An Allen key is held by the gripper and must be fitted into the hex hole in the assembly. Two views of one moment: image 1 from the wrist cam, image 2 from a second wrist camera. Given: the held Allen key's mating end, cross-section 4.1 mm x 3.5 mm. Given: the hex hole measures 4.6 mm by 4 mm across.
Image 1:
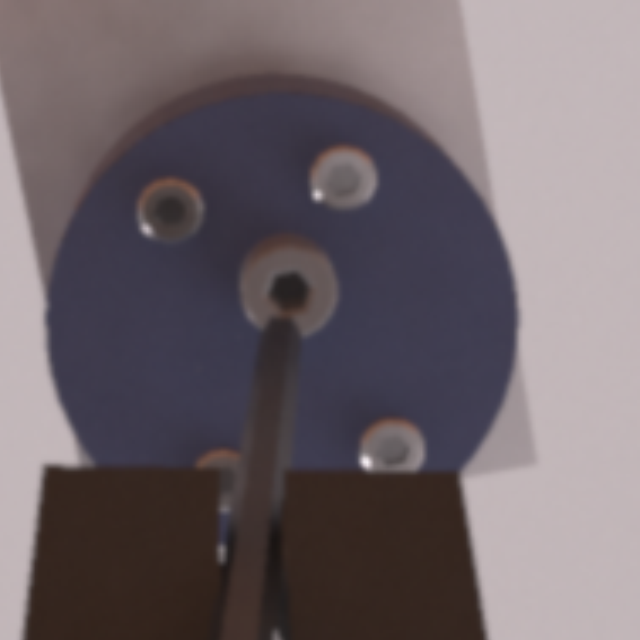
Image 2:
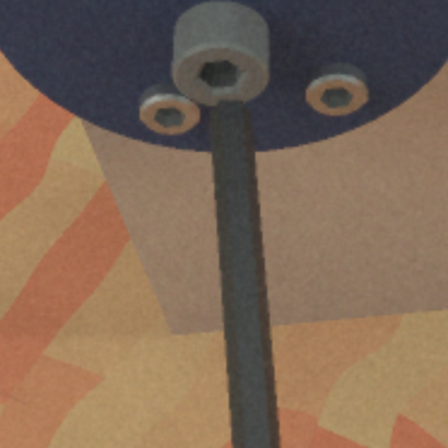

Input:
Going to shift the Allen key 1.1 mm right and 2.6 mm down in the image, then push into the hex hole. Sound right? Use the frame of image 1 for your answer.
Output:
No. That move goes the wrong way. Swing the Allen key's rear end 4° right, pivoting on its leading end. Turn it 12° counterclockwise, as seen from its rear end. Move the Allen key 1.1 mm right and 2.6 mm up in the image. Then slide it straight in.
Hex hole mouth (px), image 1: (289, 292)
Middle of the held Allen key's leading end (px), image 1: (281, 333)
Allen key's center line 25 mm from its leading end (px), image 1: (271, 411)
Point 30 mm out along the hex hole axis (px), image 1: (305, 374)
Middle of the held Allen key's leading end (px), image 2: (230, 110)
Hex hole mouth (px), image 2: (220, 78)
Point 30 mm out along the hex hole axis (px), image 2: (214, 331)
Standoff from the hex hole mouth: 6.3 mm
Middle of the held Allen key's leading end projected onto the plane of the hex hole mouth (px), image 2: (230, 60)
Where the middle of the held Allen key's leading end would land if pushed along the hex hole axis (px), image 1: (278, 317)
